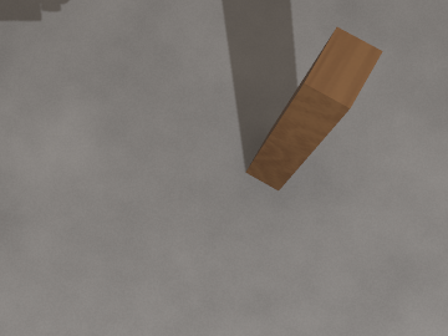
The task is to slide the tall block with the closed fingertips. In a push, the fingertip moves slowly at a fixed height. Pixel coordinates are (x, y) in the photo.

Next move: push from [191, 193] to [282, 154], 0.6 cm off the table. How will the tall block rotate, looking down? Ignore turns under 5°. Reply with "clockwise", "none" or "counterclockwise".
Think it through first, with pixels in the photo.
In the photo, it goes mostly right.
The center of mass is at [303, 121]. Projected to the push's height, it's at [277, 156].
The push's line passes through the center of mass.
Pushing right, through the center of mass, slides it with almost no turn.
Answer: none
